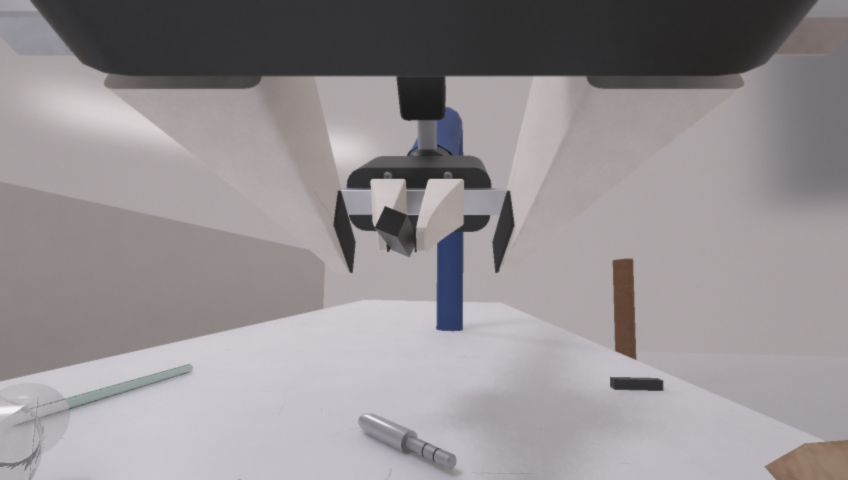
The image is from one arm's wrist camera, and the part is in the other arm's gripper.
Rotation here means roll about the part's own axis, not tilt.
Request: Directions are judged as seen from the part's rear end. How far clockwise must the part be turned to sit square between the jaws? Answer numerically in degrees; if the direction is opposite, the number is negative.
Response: 22
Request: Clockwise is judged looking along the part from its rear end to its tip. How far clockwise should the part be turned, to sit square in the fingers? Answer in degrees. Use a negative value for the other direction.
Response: 22
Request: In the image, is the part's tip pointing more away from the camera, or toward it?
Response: Toward
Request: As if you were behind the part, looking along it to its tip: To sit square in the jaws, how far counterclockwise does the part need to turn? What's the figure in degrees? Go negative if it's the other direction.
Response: -22
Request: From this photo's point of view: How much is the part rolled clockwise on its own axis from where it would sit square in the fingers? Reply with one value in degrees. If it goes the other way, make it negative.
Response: 22
